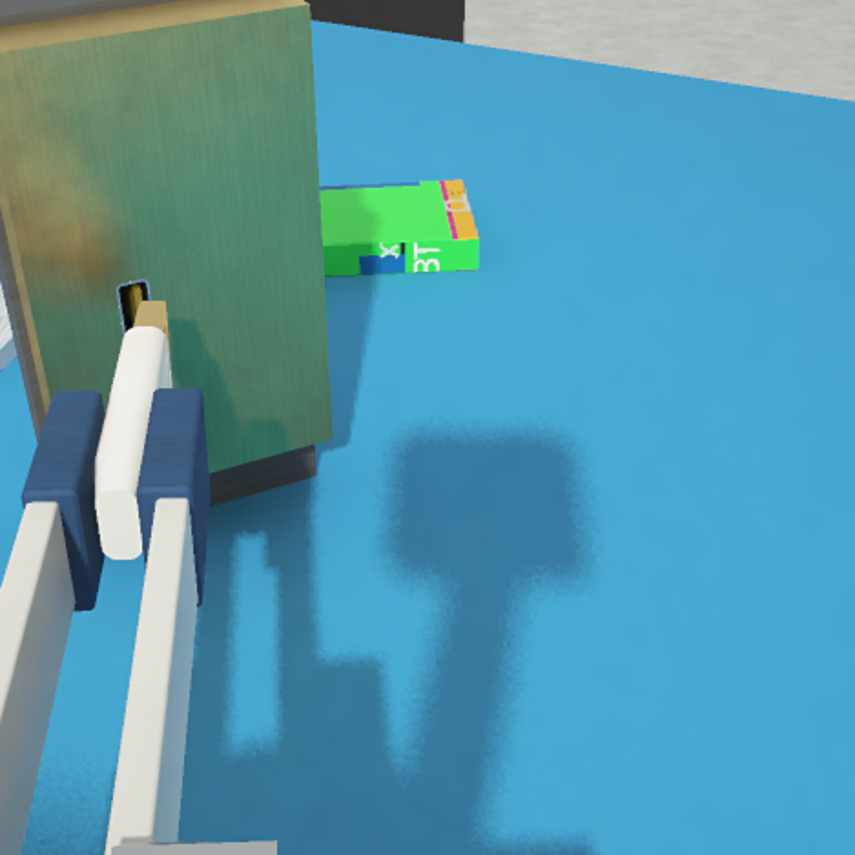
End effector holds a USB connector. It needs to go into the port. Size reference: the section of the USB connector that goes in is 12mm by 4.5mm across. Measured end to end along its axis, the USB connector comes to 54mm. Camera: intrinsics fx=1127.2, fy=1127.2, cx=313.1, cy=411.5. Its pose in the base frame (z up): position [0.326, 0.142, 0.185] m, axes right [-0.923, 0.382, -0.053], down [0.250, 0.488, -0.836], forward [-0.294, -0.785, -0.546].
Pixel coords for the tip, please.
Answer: (155, 331)

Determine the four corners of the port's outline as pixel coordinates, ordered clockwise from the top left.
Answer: (118, 286), (146, 280), (155, 341), (128, 347)

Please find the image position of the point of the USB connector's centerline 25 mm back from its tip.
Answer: (140, 409)

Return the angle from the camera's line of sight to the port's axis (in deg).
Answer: 29.2

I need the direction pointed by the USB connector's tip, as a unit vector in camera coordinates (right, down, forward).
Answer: [-0.03, -0.54, 0.84]

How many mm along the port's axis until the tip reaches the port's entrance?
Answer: 15.4 mm

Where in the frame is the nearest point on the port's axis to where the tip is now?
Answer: (159, 351)

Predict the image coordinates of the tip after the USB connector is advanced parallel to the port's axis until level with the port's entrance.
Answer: (132, 295)

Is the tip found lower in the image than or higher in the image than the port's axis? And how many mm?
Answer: 4.1 mm higher

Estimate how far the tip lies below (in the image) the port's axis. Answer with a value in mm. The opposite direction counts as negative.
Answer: -4.1

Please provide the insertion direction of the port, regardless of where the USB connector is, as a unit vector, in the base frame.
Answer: [0.00, -1.00, 0.00]

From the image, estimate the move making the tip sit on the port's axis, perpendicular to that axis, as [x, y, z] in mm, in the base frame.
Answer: [-0.2, 0.0, -4.1]

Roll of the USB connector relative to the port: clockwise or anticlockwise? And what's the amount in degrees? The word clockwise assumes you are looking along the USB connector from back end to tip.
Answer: 2.2 degrees clockwise

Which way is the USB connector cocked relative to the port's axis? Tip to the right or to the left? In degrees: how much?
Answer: 20.8 degrees right

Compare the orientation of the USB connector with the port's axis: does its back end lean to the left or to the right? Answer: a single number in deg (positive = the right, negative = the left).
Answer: -20.8

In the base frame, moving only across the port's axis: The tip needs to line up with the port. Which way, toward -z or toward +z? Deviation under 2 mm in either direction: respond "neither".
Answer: -z
